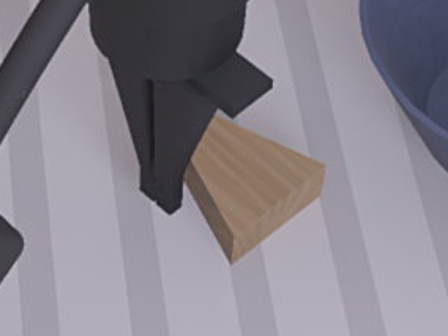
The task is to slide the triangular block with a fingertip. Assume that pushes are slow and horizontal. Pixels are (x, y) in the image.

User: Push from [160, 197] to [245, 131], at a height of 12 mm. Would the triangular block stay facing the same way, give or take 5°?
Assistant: No.
